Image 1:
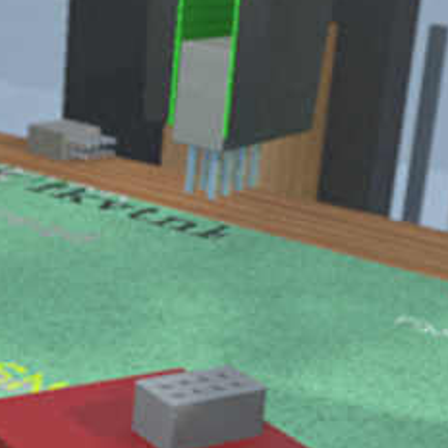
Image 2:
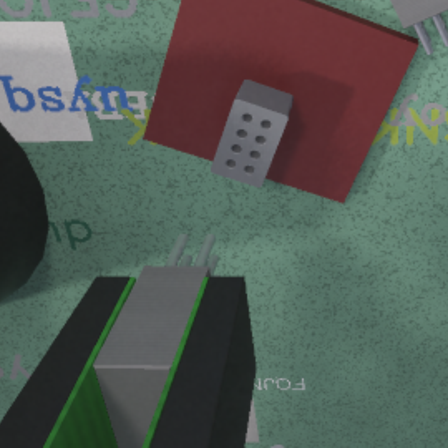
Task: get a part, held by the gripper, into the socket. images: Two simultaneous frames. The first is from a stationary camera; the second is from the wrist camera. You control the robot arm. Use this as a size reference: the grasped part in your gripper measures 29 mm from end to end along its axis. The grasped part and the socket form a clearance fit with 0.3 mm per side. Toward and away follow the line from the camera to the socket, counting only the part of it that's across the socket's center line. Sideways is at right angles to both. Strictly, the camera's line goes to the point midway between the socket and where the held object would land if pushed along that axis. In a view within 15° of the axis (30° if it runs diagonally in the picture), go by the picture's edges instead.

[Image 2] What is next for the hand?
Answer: Roll the part 22° clockwise, as seen from its back end. Then guide it straight in.
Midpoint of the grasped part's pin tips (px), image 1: (221, 189)
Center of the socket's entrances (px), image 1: (202, 384)
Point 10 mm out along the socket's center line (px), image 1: (206, 340)
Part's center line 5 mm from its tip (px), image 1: (224, 164)
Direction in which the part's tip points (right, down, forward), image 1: [-0.12, 0.93, 0.34]
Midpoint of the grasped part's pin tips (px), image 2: (202, 268)
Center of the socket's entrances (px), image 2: (248, 145)
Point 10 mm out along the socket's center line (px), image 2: (239, 168)
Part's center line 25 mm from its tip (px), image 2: (154, 390)
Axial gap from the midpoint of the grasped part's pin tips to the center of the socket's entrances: 42 mm
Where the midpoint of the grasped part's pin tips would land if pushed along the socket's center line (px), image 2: (248, 145)
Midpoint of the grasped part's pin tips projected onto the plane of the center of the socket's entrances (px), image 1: (202, 384)
